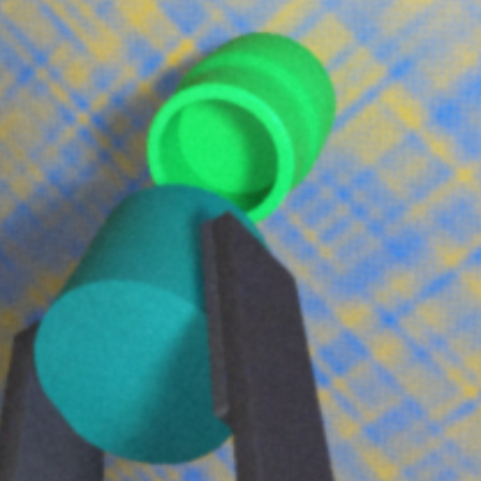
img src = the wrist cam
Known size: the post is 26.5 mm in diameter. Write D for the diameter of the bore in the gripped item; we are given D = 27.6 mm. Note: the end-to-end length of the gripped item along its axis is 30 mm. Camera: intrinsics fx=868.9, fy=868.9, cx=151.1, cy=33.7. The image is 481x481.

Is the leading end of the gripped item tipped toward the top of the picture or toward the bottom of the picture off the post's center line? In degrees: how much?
7° up
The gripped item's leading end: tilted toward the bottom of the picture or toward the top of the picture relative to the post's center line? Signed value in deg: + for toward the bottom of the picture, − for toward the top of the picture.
-7
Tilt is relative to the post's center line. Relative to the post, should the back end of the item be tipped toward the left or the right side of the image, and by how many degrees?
Toward the left side, 4 degrees
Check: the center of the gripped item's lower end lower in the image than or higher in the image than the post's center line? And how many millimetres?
19 mm lower
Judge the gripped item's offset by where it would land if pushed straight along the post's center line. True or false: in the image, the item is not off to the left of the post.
False
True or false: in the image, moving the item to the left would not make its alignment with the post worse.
False
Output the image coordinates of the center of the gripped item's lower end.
(184, 264)
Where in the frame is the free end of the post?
(217, 158)
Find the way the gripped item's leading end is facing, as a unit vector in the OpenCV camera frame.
[0.27, -0.31, 0.91]
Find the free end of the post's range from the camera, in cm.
15.3 cm
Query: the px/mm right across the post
5.6
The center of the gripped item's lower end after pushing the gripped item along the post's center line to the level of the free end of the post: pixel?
(189, 256)
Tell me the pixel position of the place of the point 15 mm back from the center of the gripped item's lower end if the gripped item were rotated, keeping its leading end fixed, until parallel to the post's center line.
(156, 304)
